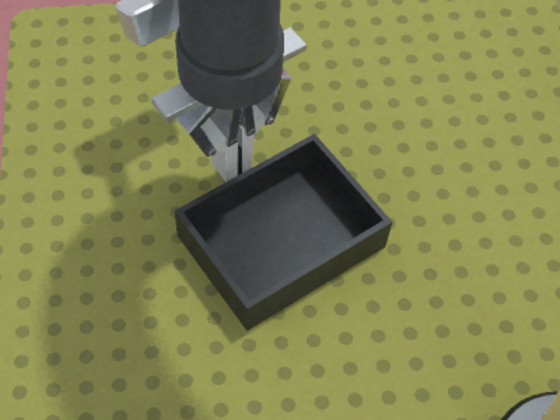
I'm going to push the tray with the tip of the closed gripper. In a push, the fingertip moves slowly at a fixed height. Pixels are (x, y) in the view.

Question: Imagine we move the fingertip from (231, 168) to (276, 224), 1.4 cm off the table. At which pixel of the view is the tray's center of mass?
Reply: (281, 232)

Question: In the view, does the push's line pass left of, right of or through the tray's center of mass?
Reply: Through it

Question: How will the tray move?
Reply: It slides along with almost no turn.
